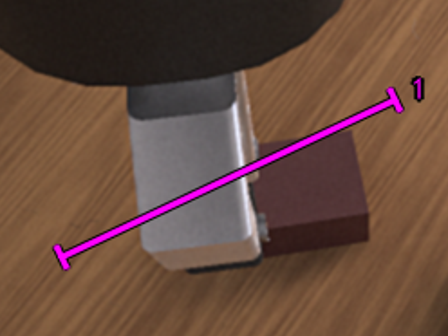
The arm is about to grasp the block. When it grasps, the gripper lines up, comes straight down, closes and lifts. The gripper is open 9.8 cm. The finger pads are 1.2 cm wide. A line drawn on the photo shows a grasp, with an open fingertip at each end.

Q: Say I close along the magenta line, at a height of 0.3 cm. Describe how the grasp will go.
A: A finger catches its edge, and pushes it aside.
